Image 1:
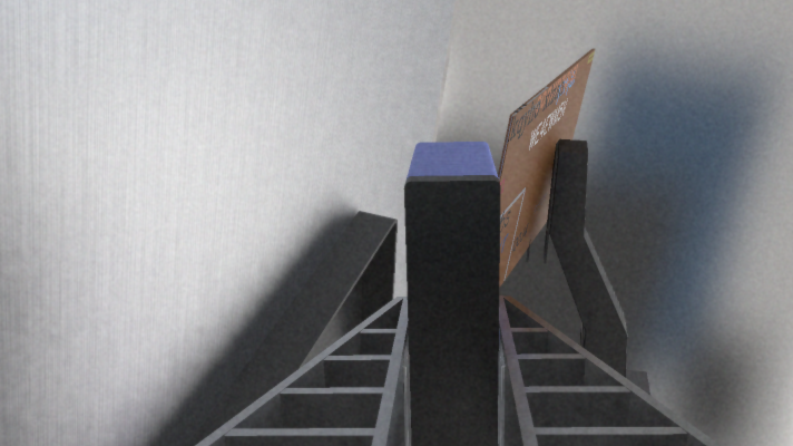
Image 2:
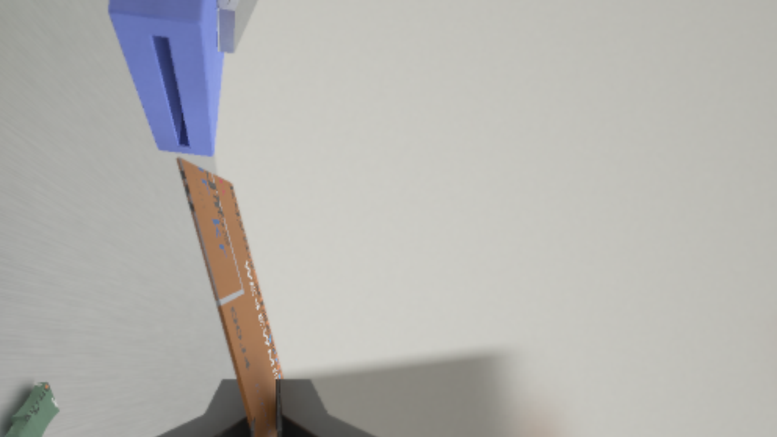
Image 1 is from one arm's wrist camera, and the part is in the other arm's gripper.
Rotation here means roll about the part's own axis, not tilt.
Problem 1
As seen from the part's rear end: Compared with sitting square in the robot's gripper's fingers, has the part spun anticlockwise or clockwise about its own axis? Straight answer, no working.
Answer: Anticlockwise
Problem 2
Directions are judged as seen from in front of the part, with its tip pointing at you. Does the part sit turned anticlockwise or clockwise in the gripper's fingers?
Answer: Clockwise
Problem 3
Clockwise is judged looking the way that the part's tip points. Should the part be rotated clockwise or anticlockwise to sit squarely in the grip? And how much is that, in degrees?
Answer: 8 degrees clockwise
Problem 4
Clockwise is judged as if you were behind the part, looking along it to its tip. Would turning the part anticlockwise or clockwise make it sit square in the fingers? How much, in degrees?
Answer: 8 degrees clockwise
